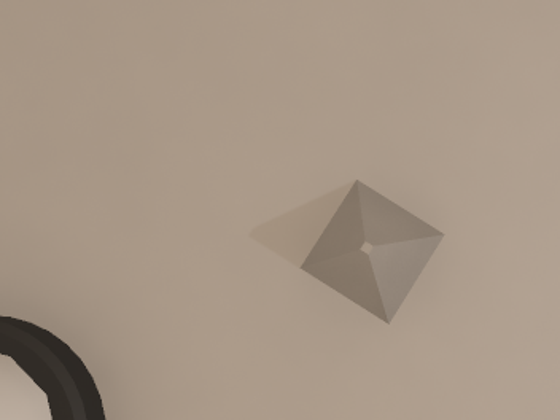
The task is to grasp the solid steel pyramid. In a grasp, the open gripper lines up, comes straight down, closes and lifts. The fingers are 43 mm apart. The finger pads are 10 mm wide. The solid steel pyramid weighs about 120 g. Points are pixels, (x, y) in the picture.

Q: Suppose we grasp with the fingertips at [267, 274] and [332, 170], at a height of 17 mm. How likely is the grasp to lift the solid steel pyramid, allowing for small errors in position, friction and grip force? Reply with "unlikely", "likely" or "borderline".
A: unlikely
